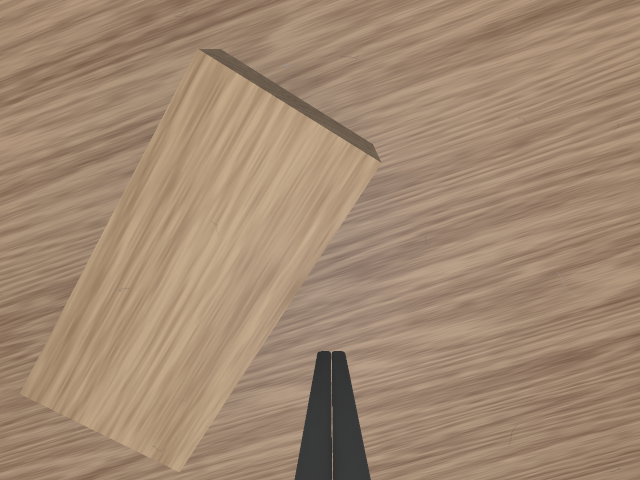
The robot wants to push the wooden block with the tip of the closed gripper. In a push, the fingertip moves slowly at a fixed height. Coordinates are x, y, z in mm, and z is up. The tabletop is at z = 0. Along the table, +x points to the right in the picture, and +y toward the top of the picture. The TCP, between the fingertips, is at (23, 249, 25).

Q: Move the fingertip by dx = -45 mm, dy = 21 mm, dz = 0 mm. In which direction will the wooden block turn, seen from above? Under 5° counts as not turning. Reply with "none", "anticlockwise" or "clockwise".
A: clockwise
